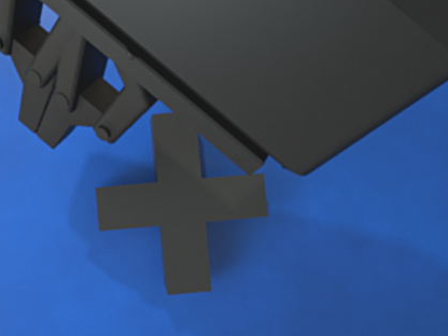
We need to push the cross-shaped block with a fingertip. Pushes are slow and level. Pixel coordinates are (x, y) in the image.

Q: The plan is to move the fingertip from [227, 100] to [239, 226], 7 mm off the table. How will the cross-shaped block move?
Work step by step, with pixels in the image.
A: In the image, it goes mostly down.
The center of mass is at [179, 201].
The push's line passes right of the center of mass.
Pushing down, right of the center of mass, turns it clockwise.
Answer: It slides, and turns clockwise by about 35° (seen from above).
